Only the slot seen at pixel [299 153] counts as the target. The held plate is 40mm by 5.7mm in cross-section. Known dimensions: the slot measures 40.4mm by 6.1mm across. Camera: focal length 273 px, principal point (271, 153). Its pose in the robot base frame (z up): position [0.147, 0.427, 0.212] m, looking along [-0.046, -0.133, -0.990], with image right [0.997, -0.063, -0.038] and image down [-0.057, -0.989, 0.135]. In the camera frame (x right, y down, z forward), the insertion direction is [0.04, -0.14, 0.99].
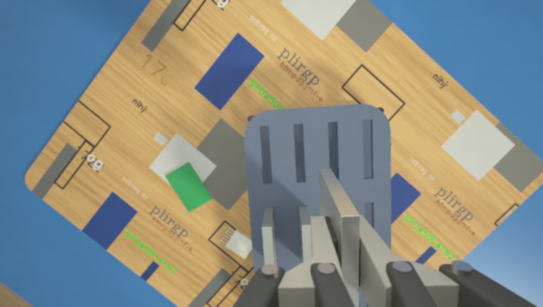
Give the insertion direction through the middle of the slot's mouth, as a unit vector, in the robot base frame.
[0.00, 0.00, -1.00]
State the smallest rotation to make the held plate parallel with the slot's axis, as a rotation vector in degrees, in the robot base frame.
[-4, 1, 0]
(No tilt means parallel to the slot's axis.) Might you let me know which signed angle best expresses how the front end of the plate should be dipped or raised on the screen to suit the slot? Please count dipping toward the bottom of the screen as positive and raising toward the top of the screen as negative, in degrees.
+4°
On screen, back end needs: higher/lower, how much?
Higher, 4°
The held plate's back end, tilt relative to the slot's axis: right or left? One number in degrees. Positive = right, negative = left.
-1
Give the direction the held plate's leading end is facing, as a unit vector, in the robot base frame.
[0.01, 0.07, -1.00]
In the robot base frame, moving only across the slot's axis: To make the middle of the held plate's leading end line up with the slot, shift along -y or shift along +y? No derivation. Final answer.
+y
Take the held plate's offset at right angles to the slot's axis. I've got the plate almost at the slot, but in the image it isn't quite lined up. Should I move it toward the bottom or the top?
top
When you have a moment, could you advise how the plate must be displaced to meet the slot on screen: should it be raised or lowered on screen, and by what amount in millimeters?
Raised, 21 mm
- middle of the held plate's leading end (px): (325, 205)
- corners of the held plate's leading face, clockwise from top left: (319, 168), (330, 168), (331, 239), (320, 240)
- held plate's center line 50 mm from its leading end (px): (346, 261)
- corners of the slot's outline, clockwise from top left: (293, 124), (302, 123), (305, 181), (296, 182)
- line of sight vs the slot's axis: 9°
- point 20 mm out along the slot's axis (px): (301, 157)
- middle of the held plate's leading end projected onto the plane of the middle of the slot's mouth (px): (314, 183)
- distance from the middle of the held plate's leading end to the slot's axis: 24 mm
